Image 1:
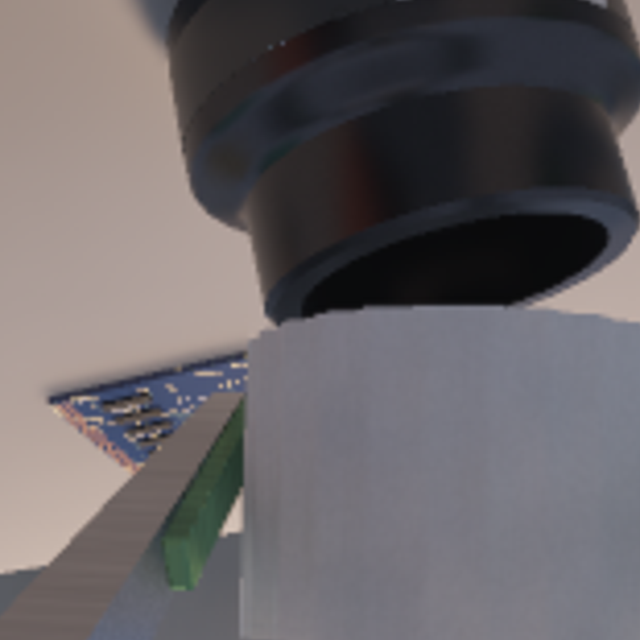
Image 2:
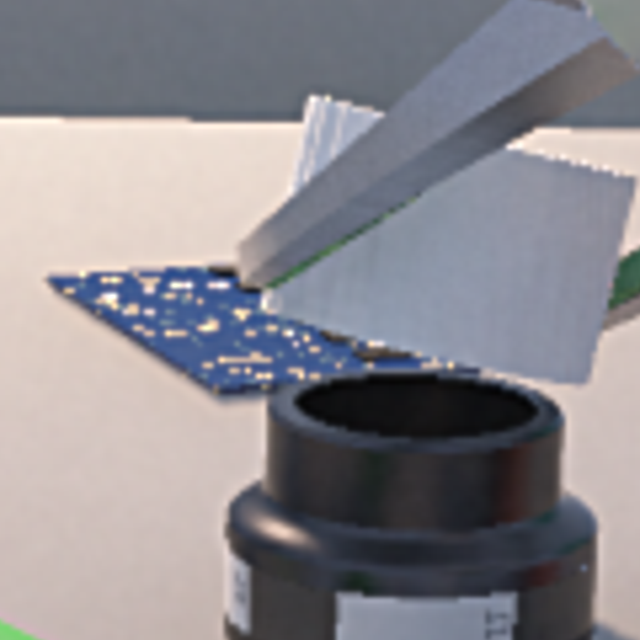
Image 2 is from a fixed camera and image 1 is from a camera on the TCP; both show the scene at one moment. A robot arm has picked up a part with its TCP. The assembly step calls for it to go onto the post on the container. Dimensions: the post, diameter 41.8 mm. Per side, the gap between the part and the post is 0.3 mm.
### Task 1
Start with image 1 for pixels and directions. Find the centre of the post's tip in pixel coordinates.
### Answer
(456, 278)

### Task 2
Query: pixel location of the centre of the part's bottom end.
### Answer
(470, 356)

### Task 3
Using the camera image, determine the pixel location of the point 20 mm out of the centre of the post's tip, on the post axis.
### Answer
(503, 457)

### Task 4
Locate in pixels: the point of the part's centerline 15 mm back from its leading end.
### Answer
(469, 499)

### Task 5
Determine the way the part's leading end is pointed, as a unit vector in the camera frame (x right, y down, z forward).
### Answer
[0.00, -0.98, 0.19]

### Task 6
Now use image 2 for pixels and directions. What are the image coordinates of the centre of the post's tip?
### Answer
(416, 405)

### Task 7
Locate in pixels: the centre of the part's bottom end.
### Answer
(426, 344)

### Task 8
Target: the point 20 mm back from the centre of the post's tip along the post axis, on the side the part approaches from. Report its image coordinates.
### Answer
(421, 265)

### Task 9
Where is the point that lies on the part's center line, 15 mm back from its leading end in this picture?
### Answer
(451, 239)

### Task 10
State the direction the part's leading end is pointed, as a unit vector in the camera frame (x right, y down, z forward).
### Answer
[-0.24, 0.96, 0.11]

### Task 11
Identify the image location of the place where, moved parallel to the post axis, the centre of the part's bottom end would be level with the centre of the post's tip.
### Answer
(423, 406)

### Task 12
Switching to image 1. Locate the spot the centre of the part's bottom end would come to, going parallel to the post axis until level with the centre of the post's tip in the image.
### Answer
(450, 277)

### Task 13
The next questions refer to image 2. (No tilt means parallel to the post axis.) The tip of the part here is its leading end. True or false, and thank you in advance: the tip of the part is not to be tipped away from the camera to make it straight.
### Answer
False

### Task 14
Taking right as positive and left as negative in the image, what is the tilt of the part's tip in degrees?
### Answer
-11.4°

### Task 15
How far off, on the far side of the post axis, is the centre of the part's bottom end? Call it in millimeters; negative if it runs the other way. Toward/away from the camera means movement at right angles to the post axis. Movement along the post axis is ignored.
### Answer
0

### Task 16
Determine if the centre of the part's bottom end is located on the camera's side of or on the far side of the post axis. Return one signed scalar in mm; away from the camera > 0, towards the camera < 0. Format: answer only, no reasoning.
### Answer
0

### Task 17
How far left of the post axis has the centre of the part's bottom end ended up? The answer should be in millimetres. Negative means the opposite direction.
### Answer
-1

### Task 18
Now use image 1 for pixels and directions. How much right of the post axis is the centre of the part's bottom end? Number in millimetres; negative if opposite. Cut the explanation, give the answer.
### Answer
-1
